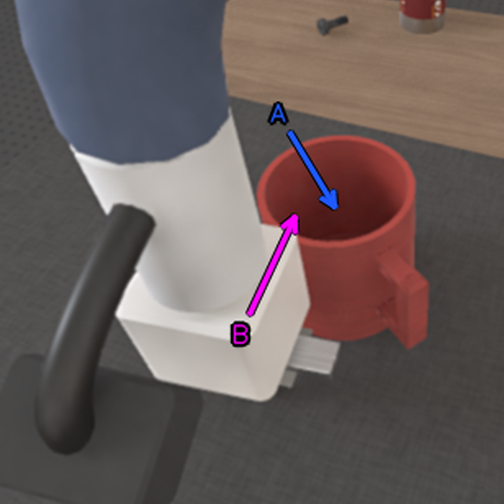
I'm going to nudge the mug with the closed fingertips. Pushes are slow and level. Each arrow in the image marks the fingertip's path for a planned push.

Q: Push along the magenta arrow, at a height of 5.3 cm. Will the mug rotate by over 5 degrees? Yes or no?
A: Yes
